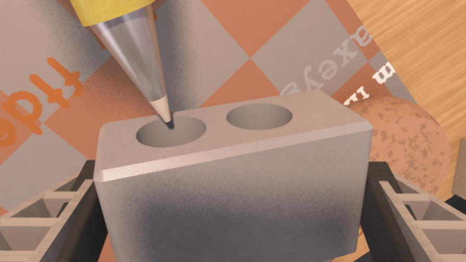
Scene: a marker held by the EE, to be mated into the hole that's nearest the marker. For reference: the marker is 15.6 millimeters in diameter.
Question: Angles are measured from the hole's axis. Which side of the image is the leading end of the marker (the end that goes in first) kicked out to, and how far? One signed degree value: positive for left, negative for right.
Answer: -14°
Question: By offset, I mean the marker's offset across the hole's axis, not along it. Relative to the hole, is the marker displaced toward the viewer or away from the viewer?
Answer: Away from the viewer
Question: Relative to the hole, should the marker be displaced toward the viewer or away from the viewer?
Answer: Toward the viewer
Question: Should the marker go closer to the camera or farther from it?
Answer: Closer
